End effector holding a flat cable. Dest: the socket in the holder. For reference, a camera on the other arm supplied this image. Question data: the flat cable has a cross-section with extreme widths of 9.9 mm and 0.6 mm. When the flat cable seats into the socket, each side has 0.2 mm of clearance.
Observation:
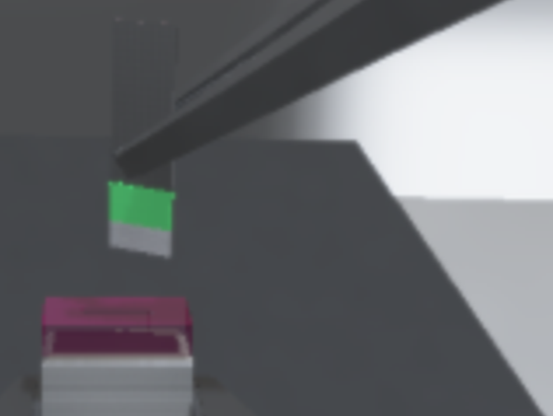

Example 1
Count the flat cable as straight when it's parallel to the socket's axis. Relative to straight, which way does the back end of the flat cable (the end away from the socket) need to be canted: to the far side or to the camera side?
Far side
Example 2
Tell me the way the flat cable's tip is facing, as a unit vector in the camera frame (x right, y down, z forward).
[-0.01, 0.96, 0.29]
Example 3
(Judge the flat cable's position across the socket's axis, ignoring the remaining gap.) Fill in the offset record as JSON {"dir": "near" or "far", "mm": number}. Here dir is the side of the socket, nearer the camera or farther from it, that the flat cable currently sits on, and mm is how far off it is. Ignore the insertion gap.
{"dir": "near", "mm": 3.2}
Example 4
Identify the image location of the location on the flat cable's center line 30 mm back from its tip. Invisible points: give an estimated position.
(143, 52)
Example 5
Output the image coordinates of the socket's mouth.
(116, 310)
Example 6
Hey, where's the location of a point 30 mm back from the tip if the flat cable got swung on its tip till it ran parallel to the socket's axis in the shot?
(141, 49)
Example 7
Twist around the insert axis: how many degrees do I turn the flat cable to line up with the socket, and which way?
29°, counterclockwise
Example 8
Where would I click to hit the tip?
(139, 250)
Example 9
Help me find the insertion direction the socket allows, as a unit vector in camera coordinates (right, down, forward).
[0.00, 0.98, 0.19]
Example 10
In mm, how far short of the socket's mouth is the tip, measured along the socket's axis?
10.5 mm
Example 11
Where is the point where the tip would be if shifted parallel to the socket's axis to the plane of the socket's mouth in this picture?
(139, 317)
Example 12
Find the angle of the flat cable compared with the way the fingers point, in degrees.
58°
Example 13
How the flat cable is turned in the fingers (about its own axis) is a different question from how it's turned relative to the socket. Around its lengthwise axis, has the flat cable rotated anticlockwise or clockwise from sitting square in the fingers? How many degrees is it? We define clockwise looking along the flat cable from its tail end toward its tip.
clockwise, 32°
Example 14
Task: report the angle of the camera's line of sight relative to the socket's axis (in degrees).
72°
